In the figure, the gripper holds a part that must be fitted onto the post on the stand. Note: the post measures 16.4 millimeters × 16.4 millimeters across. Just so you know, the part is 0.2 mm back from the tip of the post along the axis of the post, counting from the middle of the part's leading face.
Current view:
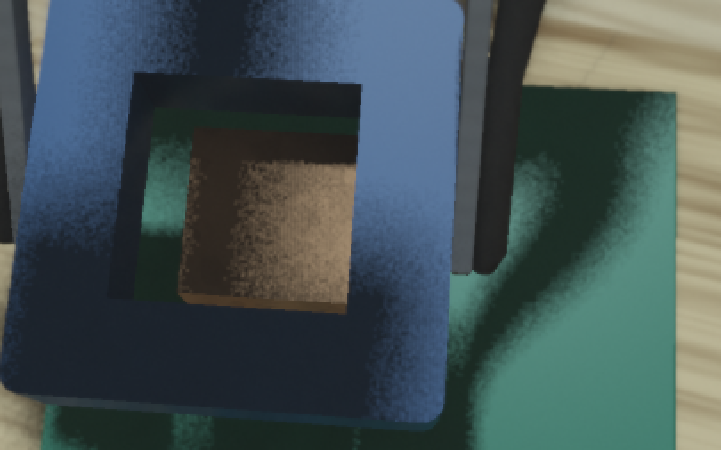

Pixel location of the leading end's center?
(250, 216)

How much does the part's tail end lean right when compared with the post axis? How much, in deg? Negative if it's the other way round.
0

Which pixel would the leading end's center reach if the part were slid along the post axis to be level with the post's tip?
(250, 216)

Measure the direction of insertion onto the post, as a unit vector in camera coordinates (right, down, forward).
[0.07, 0.26, 0.96]

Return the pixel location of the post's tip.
(270, 213)

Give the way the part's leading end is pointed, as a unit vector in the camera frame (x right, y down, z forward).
[0.07, 0.26, 0.96]

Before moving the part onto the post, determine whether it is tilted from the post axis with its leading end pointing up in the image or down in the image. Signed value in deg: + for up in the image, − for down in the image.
0

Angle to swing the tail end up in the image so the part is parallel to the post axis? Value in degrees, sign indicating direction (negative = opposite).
0

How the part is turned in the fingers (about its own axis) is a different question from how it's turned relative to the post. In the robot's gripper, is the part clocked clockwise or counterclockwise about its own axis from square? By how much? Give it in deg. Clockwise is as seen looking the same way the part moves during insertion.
0°

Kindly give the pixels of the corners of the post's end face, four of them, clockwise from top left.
(194, 126), (362, 135), (351, 304), (177, 293)
